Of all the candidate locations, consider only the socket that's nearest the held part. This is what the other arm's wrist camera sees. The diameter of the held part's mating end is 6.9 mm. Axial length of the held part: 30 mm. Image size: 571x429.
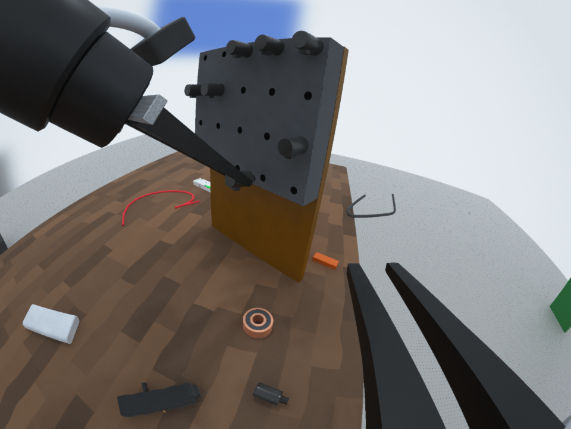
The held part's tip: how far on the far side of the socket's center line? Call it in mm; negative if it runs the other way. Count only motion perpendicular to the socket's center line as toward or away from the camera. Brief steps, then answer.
Tip at [253, 178], socket at [262, 178]
Gap along the axis ≈ 13.8 mm
Pushed straight in, it lands at [262, 175]
Its miss has a component of 0.3 px toward the camera
Scale that way ≈ 0.68 px/mm
Offset = 0.3 / 0.68 = 0.4 mm
Final answer: -0.4

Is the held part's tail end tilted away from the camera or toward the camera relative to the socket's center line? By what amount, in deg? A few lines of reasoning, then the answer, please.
Tip at [253, 178]
30 mm back along its center line: [229, 179]
If it were straight, that would be at [229, 185]
The difference has a component of 1.1 px toward the camera
At about 0.66 px/mm, that's 1.1 / 0.66 = 1.7 mm
Its tail end leans asin(1.7 / 30) = 3° that way, so its tip points away from the camera
Final answer: toward, 3°
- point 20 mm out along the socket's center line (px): [249, 182]
